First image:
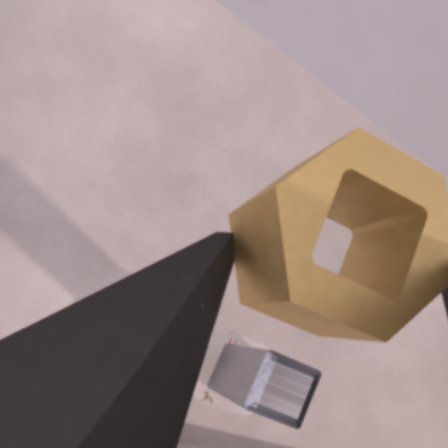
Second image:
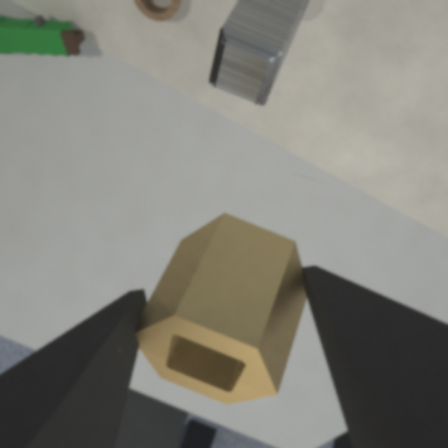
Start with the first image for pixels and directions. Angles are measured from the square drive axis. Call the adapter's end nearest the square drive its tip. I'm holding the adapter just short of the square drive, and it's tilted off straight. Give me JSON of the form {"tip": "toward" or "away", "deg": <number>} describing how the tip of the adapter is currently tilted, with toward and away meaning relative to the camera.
{"tip": "toward", "deg": 2}
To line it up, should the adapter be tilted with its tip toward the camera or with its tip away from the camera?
Tilt it 2° with its tip away from the camera.
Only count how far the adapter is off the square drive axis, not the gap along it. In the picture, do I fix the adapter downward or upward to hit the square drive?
Fix it downward in the picture.
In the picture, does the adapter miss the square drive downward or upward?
It misses upward in the picture.
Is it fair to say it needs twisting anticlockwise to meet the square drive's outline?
No
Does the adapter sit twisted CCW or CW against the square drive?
It sits twisted 2° CCW.
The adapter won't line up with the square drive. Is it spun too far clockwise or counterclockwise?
It's spun 2° too far counterclockwise.
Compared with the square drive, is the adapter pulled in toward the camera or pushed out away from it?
Pulled in
